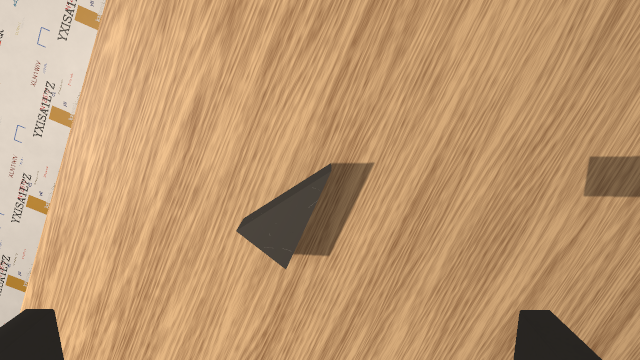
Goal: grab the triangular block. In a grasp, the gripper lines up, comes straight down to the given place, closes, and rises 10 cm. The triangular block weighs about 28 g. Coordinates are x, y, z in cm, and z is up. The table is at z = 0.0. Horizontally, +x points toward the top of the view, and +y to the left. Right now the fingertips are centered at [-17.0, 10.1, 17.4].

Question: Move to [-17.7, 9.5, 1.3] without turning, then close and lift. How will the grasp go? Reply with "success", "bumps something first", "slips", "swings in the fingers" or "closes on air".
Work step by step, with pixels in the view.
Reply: Open fingertips: [239, 191] and [405, 190]
Their height above the table: 1.3 cm
Way in: clear.
The fingers overlap it by 1.0 cm from their tips.
Width at the pads: 3.1 cm
Once gripped, the pads press on it about 15° from head-on.
Weight: about 28 g
Center of mass: [285, 218], 2.1 cm horizontally from the middle of where it's gripped
The pads can hold that.
Answer: success
